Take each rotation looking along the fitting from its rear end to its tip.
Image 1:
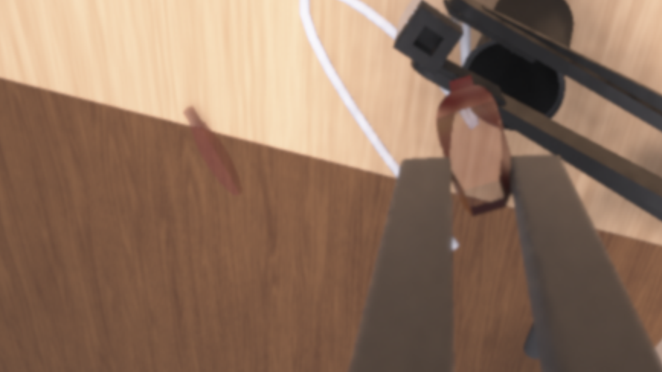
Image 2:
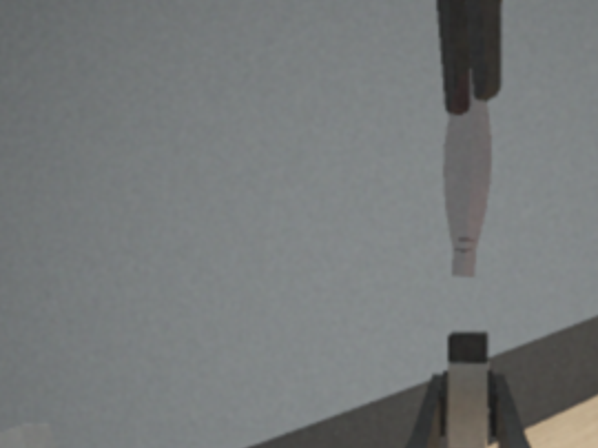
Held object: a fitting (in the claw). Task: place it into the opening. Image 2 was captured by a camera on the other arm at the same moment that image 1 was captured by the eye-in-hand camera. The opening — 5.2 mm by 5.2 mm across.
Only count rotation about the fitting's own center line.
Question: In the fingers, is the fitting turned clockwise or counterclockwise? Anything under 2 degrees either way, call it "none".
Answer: Counterclockwise
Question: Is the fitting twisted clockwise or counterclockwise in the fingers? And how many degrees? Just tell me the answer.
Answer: Counterclockwise, 15.7 degrees
